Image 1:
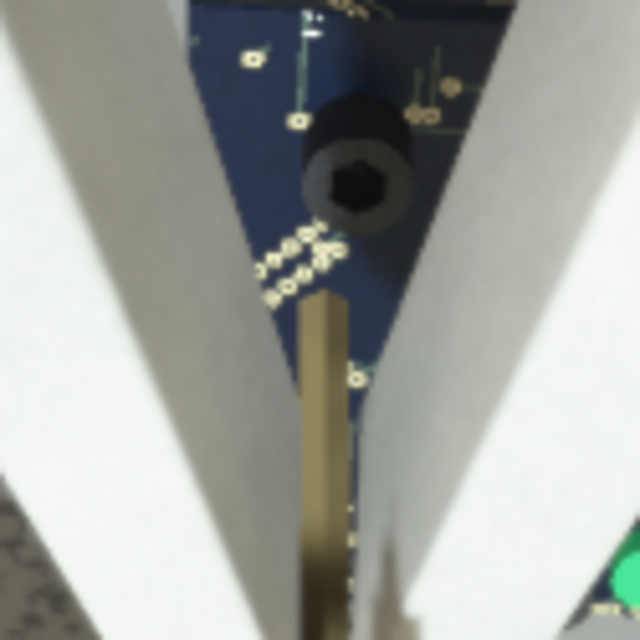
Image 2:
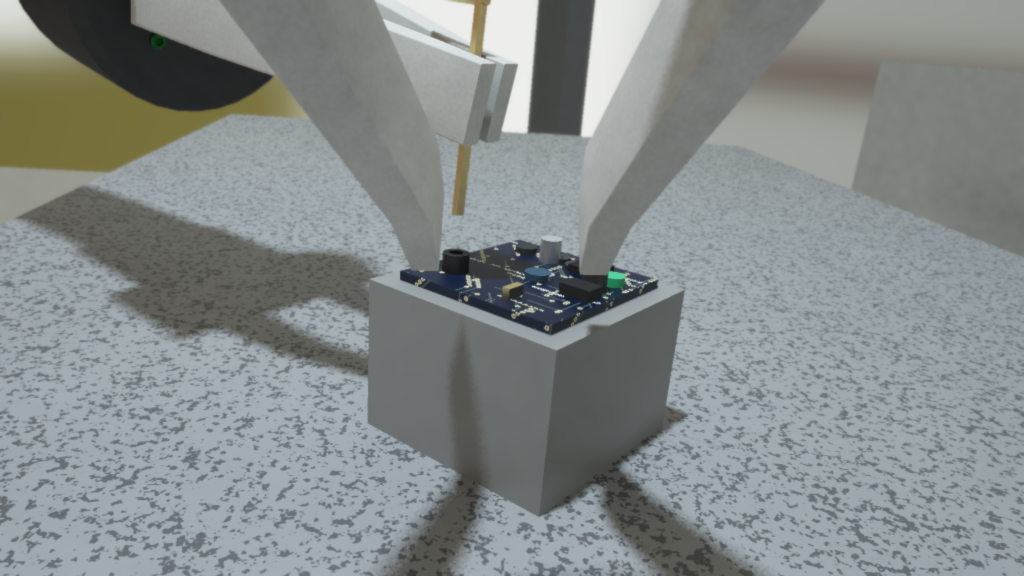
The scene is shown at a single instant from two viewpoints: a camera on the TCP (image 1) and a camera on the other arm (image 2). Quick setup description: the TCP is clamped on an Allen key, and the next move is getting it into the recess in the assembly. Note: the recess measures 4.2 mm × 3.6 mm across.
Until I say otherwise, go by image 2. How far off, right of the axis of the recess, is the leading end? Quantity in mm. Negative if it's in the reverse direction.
-0.2
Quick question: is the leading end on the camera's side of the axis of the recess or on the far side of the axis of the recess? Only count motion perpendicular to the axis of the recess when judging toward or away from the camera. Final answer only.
camera's side
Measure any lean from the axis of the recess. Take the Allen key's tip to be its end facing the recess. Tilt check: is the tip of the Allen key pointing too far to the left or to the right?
left
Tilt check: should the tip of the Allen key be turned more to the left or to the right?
right
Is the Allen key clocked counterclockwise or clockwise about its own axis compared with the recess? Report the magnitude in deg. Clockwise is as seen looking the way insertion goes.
counterclockwise, 2.8°
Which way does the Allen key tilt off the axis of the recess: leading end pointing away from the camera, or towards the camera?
away
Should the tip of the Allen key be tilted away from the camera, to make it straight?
No
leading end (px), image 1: (324, 309)
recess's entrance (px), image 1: (357, 187)
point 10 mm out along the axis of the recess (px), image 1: (358, 281)
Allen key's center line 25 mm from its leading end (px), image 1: (324, 603)
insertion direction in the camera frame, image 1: [0.01, -0.76, 0.65]
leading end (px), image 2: (457, 214)
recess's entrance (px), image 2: (456, 252)
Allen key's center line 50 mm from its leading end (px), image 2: (480, 5)
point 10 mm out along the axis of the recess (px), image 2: (458, 215)
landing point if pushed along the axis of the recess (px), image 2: (455, 255)
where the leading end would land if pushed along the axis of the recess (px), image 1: (325, 205)
